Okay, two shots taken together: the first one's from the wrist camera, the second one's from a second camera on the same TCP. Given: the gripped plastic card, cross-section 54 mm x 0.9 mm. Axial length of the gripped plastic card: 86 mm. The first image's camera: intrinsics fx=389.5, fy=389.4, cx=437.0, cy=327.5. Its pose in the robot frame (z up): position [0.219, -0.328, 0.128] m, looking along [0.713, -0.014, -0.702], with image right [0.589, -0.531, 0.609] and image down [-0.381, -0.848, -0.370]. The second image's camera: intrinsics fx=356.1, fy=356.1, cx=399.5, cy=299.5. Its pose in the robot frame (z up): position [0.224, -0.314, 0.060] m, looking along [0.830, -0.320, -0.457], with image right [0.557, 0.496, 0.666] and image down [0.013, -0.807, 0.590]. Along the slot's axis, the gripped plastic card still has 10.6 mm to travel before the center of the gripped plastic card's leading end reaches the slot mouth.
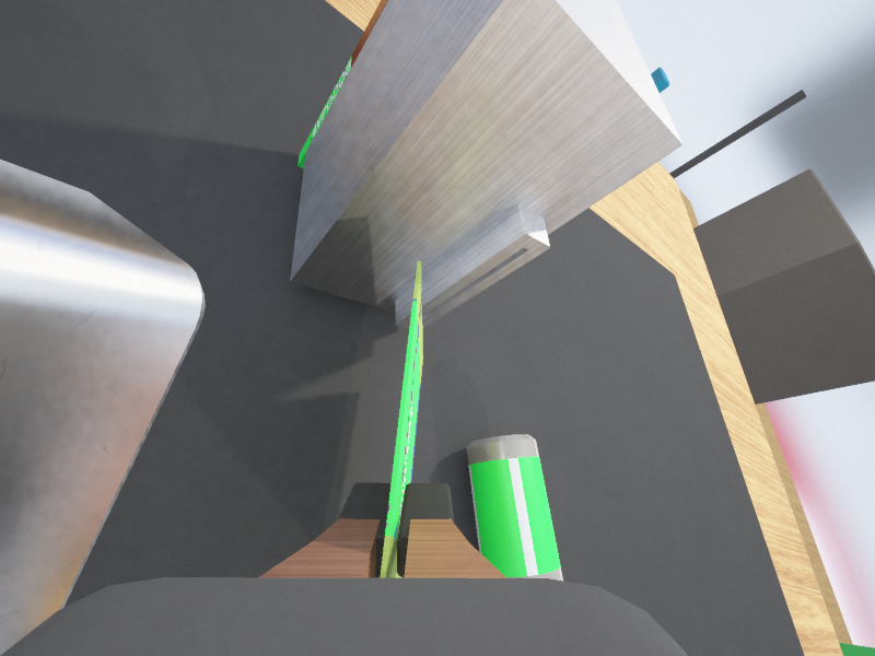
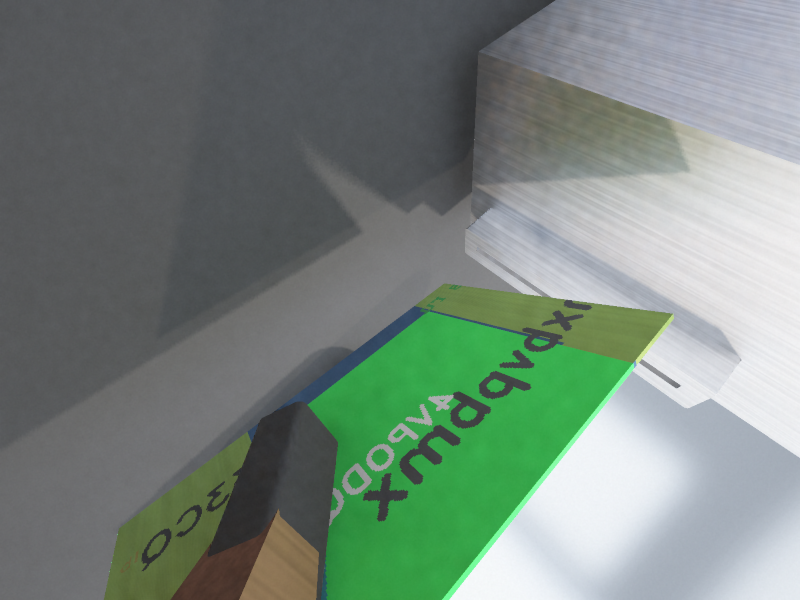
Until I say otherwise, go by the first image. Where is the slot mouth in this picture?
[461, 292]
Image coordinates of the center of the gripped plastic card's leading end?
[420, 318]
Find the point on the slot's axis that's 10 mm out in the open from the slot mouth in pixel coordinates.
[463, 319]
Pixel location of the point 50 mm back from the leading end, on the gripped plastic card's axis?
[402, 494]
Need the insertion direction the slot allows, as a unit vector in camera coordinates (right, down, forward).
[-0.06, -0.90, 0.43]
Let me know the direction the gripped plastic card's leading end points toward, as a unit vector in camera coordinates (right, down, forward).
[0.07, -0.86, 0.51]
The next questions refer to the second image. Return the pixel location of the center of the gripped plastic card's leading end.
[525, 295]
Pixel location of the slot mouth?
[563, 308]
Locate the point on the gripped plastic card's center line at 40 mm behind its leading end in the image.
[381, 422]
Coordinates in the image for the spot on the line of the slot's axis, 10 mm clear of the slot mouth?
[537, 334]
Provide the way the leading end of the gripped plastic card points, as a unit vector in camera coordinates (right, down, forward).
[0.75, -0.54, 0.38]
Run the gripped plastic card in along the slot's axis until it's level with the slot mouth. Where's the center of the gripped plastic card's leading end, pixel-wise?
[556, 265]
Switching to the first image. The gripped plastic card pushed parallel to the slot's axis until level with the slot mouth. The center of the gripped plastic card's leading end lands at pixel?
[419, 288]
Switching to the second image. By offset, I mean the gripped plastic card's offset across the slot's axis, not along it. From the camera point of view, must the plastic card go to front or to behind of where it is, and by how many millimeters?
To behind, 11 mm
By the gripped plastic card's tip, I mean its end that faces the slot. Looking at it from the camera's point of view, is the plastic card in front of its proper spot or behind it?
front
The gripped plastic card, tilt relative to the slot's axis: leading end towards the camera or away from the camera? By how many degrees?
Away, 9 degrees
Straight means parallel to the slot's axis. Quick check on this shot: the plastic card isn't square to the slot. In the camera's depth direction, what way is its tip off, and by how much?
Away from the camera, 9°
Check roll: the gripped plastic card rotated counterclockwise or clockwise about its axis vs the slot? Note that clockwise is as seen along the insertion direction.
Counterclockwise
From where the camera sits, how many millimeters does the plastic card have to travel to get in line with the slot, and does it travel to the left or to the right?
8 mm, to the right
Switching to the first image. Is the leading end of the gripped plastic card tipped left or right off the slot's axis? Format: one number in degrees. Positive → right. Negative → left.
+7
